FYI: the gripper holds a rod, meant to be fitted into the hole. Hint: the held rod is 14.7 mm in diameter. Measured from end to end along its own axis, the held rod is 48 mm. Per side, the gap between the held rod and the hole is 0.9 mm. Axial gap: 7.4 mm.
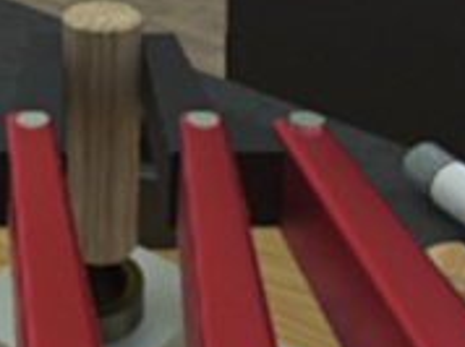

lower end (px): [98, 243]
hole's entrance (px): [86, 279]
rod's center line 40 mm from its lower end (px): [101, 53]
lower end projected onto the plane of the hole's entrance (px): [99, 276]
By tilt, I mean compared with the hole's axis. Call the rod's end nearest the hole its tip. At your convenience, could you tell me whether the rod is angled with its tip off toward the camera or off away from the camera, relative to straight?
Toward
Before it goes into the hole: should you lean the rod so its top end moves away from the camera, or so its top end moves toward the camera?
toward
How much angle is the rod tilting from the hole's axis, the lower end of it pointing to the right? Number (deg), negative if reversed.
-2
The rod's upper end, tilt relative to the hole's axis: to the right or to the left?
right
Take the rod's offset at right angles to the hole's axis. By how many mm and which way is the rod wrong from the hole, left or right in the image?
2.8 mm right
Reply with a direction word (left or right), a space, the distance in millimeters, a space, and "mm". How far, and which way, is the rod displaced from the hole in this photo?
right 2.8 mm
